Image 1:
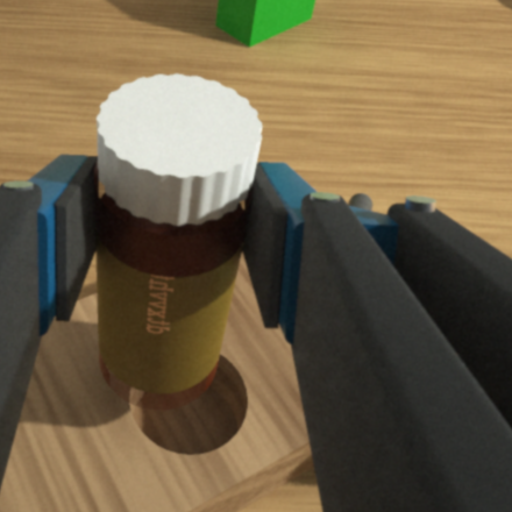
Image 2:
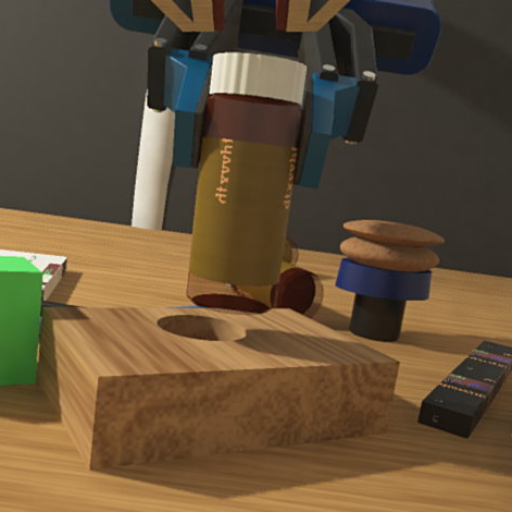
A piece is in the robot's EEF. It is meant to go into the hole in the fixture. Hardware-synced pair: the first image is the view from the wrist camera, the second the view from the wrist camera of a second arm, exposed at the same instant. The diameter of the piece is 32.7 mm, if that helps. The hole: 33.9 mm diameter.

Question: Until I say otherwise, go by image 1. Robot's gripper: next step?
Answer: Shift the piece 9.7 mm right and 4.2 mm towards the camera. Then push it straight in.
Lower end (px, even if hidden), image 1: (158, 358)
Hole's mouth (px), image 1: (188, 396)
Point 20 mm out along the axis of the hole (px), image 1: (194, 359)
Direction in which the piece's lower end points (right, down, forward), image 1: [-0.07, 0.71, 0.70]
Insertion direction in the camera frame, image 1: [-0.06, 0.69, 0.72]
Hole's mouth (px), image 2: (202, 327)
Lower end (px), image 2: (230, 303)
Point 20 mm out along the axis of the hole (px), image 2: (208, 274)
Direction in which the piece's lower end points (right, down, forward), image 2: [-0.12, 0.97, 0.22]
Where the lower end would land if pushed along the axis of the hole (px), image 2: (226, 334)
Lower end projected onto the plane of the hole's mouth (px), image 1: (156, 379)
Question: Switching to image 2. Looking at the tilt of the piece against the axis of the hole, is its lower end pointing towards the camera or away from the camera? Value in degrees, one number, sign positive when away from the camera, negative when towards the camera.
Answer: +1
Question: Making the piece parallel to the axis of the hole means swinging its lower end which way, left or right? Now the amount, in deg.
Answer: Left, 1 degree
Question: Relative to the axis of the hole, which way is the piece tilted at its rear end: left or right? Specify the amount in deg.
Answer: Left, 1 degree
